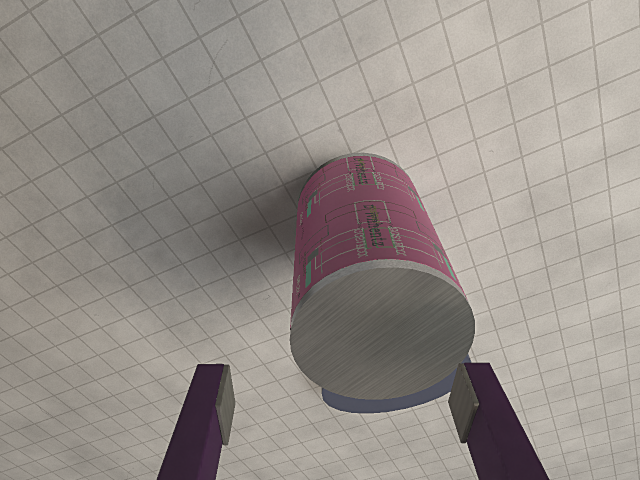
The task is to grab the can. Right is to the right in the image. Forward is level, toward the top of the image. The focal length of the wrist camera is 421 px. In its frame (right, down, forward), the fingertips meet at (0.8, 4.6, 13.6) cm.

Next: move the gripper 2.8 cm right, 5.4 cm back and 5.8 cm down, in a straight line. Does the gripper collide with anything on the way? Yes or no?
Yes
